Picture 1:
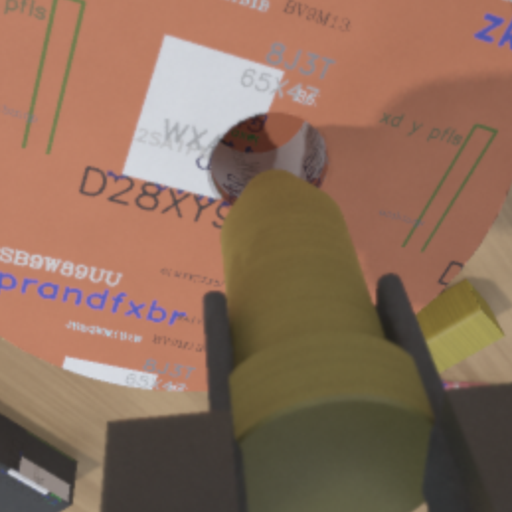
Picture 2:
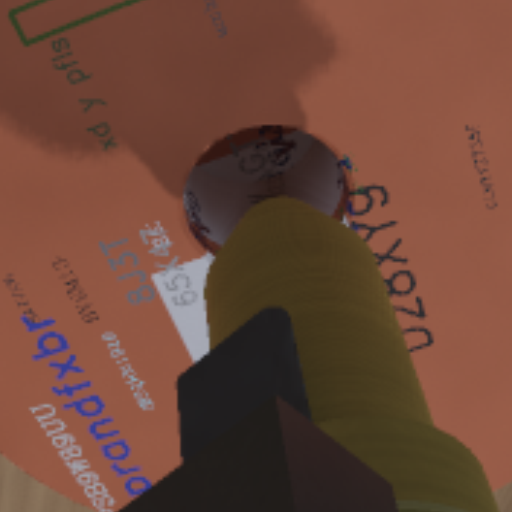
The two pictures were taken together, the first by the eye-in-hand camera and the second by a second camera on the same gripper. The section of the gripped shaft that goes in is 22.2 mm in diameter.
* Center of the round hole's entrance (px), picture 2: (267, 202)
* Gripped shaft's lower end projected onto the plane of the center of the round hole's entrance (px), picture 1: (269, 171)
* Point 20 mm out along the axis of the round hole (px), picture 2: (284, 283)
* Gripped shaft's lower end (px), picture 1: (274, 194)
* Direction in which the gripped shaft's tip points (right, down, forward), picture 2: [-0.06, -0.59, 0.80]
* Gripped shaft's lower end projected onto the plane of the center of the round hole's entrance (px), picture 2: (271, 201)
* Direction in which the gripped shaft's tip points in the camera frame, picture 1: [-0.05, -0.60, 0.80]
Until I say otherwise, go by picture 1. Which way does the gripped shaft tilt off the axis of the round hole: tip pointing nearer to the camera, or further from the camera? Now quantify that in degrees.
0°
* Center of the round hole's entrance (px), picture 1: (270, 168)
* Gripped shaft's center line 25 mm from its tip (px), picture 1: (291, 277)
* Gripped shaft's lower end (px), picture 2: (279, 233)
